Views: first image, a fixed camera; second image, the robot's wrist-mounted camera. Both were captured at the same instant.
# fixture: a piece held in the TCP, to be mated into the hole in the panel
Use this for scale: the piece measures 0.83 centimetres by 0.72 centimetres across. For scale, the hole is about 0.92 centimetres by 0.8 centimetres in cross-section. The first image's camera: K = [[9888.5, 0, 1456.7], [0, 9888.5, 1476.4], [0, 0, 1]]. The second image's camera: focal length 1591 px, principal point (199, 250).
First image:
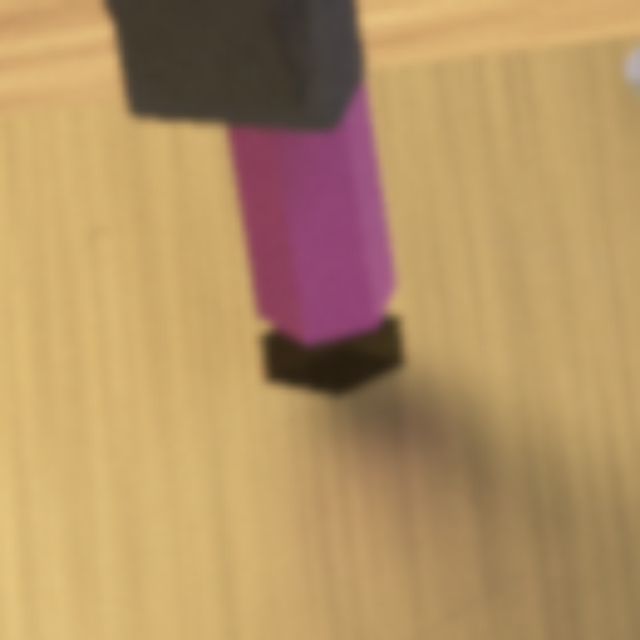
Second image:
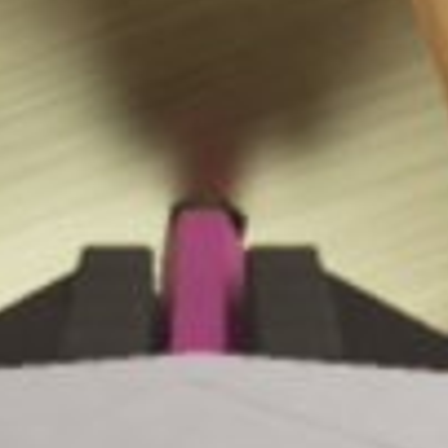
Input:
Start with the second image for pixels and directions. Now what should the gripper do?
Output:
Roll the piece 20° counterclockwise, as seen from its rear end. Then guide it straight in.
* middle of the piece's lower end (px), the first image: (327, 304)
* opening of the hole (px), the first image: (333, 349)
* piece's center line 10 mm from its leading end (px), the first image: (304, 159)
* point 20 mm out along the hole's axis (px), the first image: (287, 59)
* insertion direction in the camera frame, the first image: [0.05, 0.74, 0.68]
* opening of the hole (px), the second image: (205, 232)
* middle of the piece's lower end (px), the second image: (202, 243)
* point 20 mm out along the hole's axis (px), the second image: (204, 292)
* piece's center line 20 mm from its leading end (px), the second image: (200, 305)
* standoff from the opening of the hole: 3.4 mm
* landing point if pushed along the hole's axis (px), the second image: (202, 234)
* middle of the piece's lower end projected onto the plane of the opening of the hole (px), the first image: (335, 352)
